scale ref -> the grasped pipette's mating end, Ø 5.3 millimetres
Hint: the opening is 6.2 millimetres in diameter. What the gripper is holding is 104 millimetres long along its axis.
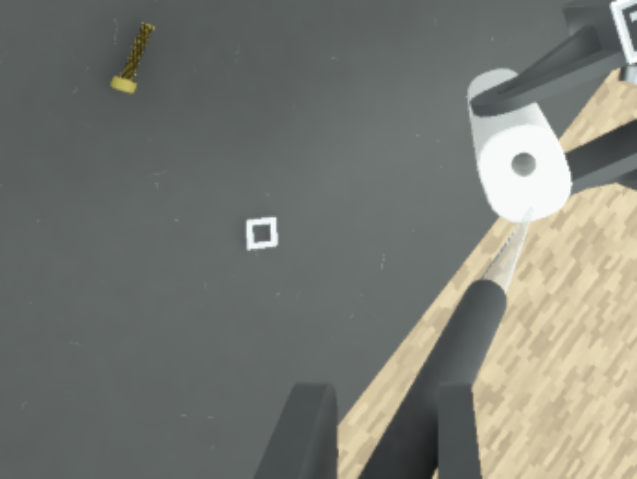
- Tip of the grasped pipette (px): [531, 209]
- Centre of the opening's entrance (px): [523, 164]
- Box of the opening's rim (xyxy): [511, 152, 536, 176]
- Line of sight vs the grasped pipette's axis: 22°
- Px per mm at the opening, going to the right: 4.2
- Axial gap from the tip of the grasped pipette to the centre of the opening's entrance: 18.8 mm
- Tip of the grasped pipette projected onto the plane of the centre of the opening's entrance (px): [522, 181]

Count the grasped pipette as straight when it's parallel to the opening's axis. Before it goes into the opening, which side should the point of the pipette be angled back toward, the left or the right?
It should be angled back toward the left.

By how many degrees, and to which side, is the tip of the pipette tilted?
16° to the right

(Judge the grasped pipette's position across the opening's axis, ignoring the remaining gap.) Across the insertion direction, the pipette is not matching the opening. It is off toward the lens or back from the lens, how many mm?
Back from the lens, 4.0 mm.

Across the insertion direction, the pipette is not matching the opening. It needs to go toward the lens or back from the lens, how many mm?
Toward the lens, 4.0 mm.

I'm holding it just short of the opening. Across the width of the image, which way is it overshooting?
To the left.
